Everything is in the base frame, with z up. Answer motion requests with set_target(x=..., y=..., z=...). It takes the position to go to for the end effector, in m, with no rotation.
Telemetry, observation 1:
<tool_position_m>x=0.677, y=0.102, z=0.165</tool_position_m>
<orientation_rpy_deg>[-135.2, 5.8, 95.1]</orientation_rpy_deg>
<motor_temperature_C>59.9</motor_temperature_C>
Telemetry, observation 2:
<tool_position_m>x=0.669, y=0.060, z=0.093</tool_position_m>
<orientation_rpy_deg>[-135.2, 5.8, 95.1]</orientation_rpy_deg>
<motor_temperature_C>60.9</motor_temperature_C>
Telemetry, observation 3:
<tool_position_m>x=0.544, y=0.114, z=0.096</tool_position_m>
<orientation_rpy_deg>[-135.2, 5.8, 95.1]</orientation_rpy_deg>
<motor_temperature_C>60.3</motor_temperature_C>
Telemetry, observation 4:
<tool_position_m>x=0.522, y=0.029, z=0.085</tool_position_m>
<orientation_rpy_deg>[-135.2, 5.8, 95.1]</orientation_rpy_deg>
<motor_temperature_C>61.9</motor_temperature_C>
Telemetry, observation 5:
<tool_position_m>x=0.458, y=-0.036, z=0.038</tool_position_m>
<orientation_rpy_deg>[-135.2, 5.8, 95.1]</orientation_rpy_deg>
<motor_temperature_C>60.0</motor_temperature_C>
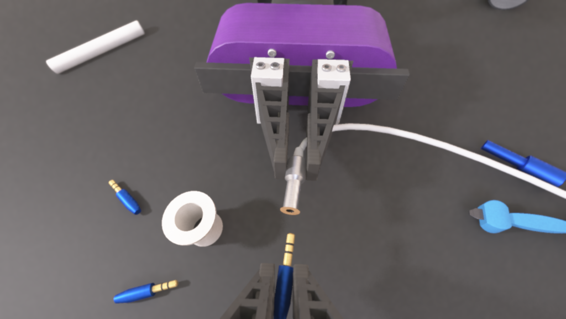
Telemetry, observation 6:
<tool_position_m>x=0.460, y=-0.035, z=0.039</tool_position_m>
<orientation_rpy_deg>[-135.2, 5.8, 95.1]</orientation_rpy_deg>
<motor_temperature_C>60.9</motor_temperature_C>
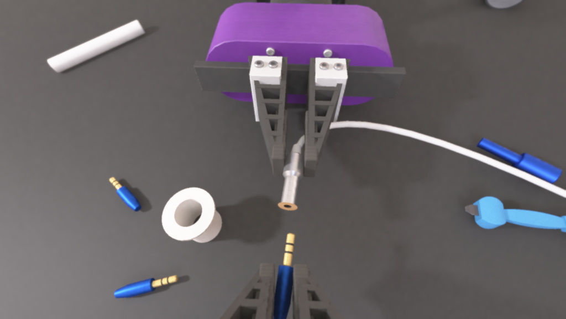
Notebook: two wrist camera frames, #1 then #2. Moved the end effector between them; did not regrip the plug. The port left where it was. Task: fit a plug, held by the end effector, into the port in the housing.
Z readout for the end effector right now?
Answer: 0.039 m
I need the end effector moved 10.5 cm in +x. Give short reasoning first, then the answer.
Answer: Now at x=0.460, y=-0.035, z=0.039
Move by x=0.105, y=0.000, z=0.000
x: 0.460 + 0.105 = 0.565
y: -0.035 + 0.000 = -0.035
z: 0.039 + 0.000 = 0.039
Answer: set_target(x=0.565, y=-0.035, z=0.039)
